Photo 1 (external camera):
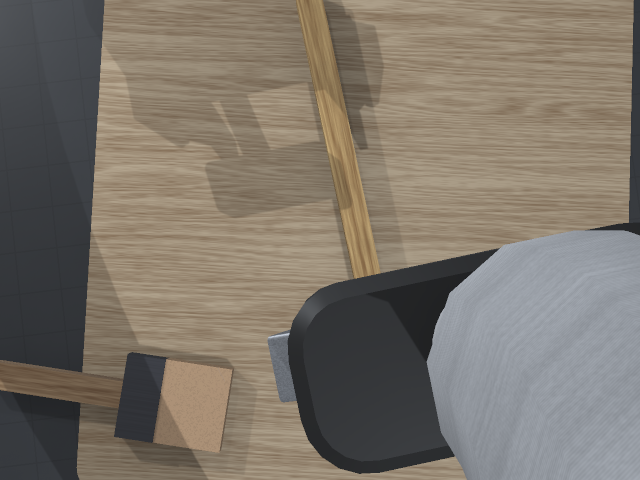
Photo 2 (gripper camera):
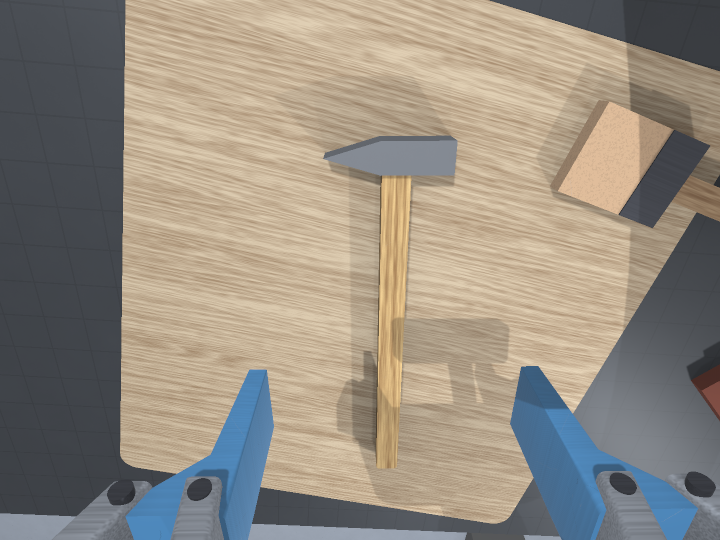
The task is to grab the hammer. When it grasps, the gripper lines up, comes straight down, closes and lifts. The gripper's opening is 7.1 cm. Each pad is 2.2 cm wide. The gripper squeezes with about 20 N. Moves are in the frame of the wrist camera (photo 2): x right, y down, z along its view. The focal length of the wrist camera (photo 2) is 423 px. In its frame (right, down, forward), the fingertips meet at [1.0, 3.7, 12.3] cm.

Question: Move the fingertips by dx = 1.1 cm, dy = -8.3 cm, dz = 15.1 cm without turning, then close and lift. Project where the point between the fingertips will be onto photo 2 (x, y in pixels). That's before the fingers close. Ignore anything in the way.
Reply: [391, 199]

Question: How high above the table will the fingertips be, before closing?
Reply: 0.5 cm

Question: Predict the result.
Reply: It's held firmly, and lifts cleanly.
